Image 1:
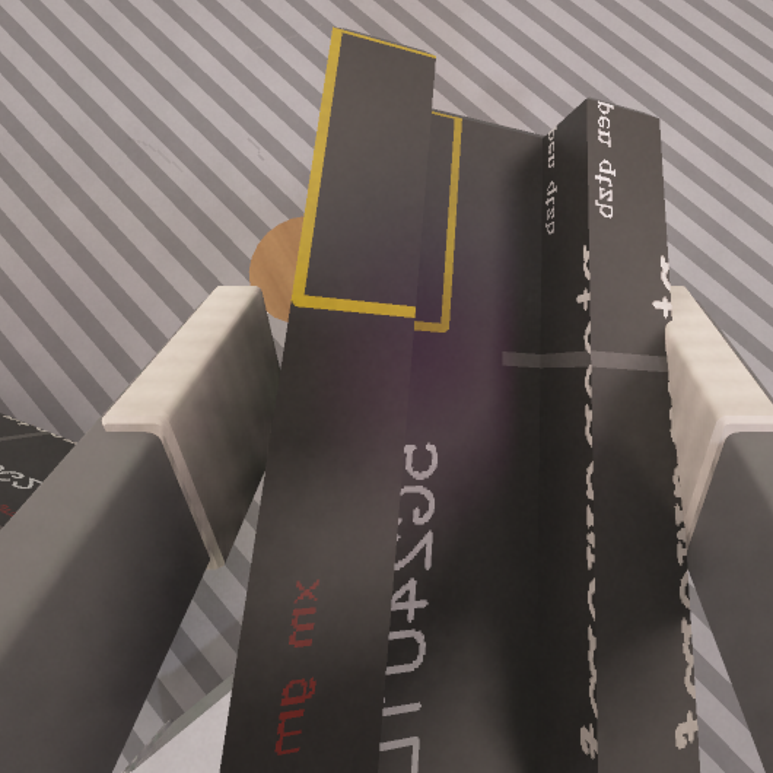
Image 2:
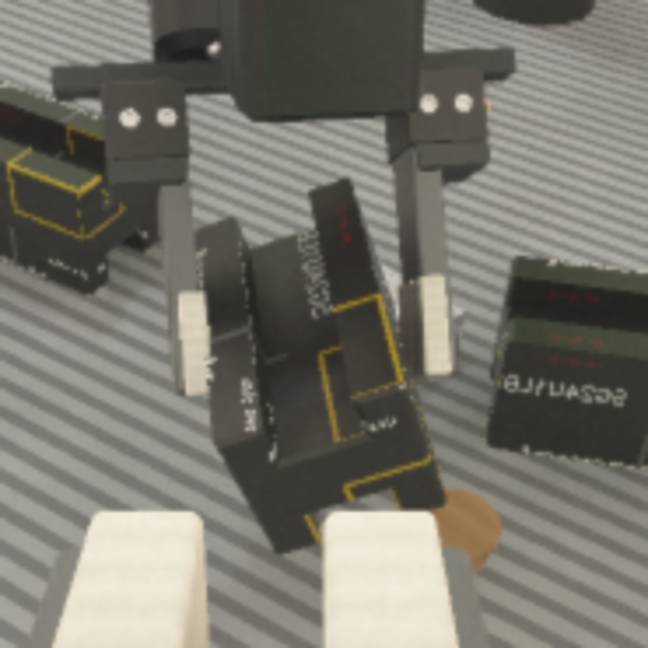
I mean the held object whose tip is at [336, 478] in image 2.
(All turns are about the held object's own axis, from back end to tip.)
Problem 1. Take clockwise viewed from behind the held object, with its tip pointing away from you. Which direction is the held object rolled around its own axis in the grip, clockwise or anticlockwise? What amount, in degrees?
Clockwise, 20.4 degrees
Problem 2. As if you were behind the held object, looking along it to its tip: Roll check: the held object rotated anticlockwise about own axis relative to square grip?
No
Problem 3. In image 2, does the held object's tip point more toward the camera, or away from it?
Toward
